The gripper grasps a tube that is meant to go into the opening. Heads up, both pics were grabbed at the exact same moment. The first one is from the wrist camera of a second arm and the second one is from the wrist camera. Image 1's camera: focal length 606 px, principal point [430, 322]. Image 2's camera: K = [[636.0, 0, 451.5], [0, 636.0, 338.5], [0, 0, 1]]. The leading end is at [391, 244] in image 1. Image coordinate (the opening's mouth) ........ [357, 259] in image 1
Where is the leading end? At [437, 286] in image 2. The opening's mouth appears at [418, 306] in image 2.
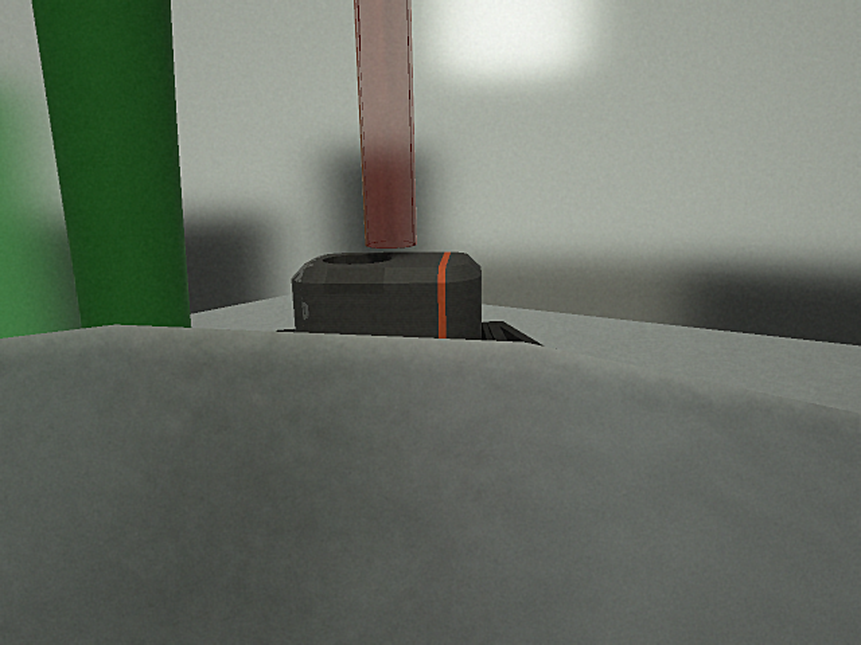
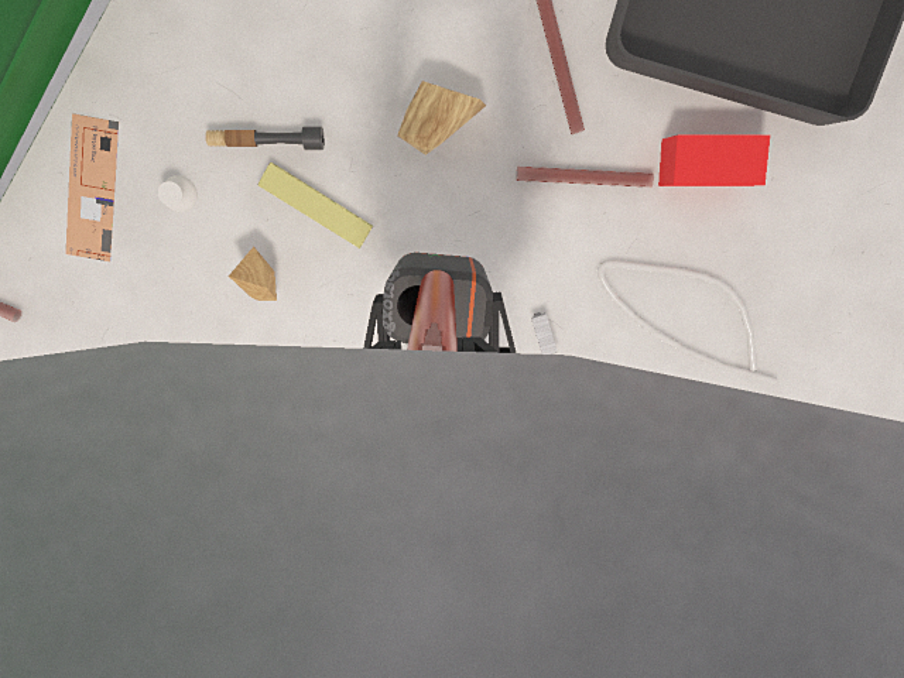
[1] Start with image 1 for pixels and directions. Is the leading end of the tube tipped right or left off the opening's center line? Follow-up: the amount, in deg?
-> 0°
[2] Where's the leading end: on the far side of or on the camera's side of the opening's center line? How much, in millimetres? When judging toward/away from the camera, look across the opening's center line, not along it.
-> far side, 5.7 mm
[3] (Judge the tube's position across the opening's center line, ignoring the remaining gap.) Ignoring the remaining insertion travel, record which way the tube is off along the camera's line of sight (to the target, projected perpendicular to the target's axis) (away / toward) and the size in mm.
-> Away, 5.7 mm
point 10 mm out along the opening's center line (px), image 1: [355, 204]
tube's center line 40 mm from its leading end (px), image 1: [383, 18]
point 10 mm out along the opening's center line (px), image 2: [416, 312]
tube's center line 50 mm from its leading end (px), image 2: [433, 330]
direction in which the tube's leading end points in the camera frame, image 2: [-0.01, -0.27, 0.96]
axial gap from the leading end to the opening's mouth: 1.8 mm
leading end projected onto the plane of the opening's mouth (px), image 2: [437, 285]
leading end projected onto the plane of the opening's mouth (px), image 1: [391, 253]
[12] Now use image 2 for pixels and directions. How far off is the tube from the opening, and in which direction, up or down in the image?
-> 6.2 mm up
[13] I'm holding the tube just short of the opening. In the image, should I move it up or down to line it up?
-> down
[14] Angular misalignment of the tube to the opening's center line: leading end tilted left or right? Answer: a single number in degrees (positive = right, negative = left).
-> 0
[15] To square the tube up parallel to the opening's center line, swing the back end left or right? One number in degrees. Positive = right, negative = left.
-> 0
